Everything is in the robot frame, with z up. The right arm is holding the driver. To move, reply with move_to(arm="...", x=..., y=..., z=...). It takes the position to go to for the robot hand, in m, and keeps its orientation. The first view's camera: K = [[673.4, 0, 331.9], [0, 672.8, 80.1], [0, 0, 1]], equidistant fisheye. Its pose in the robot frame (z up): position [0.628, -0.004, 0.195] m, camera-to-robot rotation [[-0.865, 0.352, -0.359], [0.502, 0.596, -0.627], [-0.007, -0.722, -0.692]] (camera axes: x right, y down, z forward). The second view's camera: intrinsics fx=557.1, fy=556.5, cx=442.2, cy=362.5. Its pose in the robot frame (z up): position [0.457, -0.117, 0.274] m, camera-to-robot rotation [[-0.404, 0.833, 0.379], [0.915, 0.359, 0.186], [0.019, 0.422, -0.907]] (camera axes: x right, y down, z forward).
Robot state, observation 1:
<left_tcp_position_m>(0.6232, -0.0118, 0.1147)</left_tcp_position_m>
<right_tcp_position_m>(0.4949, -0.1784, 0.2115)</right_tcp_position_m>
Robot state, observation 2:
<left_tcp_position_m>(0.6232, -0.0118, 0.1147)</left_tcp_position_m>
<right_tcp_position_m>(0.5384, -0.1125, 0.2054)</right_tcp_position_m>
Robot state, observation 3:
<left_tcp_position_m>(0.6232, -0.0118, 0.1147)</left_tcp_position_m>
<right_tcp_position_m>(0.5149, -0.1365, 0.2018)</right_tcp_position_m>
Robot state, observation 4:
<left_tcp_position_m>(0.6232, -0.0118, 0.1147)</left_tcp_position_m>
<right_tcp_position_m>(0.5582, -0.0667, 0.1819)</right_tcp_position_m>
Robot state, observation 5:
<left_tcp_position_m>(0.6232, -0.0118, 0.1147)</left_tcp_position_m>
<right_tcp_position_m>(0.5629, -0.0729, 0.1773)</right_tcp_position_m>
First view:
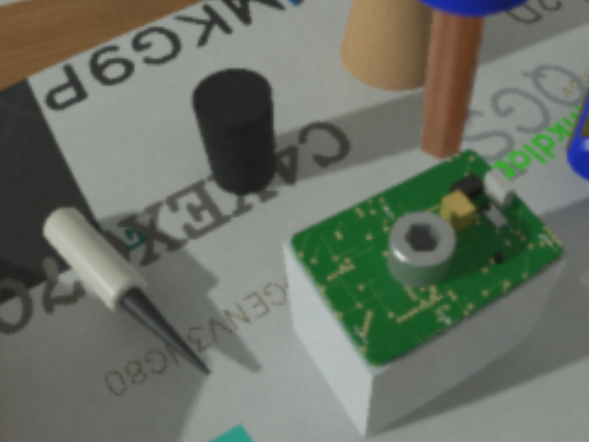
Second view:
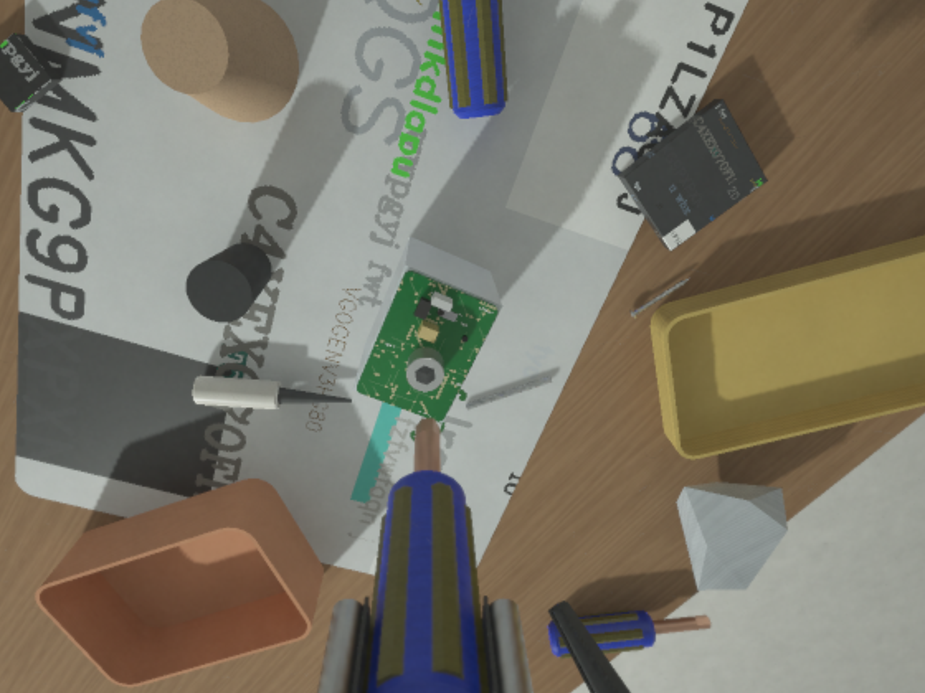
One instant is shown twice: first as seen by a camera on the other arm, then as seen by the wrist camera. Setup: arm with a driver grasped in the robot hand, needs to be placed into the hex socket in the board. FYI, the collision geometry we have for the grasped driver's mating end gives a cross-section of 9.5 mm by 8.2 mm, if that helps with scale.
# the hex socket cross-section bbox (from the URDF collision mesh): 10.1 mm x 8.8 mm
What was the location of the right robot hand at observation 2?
(0.5384, -0.1125, 0.2054)

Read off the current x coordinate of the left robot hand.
0.6232 m
